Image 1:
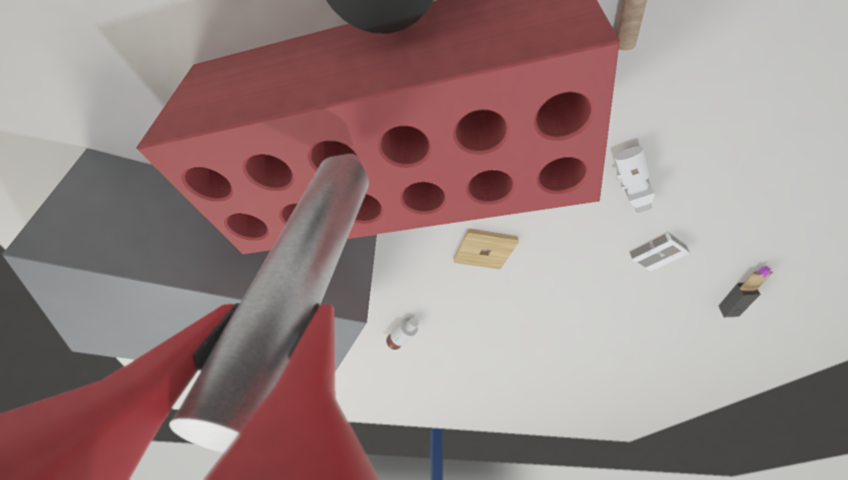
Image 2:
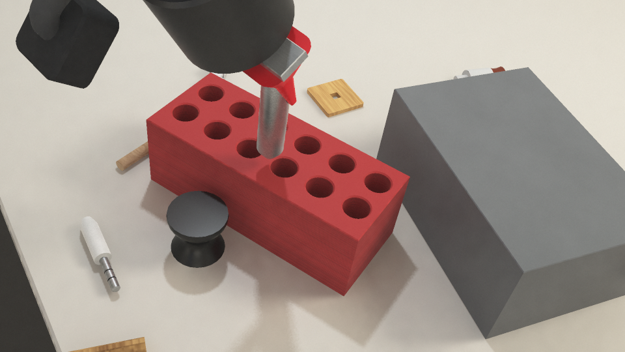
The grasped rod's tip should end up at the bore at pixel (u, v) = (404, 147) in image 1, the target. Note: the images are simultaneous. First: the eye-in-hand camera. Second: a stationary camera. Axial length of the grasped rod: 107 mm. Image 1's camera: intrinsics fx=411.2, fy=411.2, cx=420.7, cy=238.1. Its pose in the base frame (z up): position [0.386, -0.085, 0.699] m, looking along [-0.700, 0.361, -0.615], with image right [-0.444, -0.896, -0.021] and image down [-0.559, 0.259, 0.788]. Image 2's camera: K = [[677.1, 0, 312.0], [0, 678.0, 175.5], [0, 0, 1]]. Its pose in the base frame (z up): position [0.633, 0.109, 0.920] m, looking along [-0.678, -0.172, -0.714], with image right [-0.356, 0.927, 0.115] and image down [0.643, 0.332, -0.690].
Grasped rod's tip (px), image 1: (352, 160)
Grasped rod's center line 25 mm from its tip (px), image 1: (332, 200)
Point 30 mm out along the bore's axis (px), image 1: (401, 201)
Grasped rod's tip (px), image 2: (269, 155)
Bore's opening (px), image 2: (250, 147)
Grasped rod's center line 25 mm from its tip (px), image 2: (271, 135)
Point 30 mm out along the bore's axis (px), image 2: (252, 117)
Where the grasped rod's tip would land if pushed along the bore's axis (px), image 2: (268, 163)
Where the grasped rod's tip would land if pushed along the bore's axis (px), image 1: (354, 147)
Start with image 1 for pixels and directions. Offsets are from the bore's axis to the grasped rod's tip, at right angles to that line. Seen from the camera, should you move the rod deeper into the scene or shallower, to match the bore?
Shallower
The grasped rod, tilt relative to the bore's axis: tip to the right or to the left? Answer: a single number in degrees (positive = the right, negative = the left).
9.1
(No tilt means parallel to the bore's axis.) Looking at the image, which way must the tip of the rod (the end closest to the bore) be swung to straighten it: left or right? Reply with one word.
left
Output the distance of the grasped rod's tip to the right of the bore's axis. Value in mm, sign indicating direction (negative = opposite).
-20
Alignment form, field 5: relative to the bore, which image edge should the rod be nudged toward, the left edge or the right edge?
Right edge
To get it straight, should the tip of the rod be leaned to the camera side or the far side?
Lean it 5.8° to the camera side.
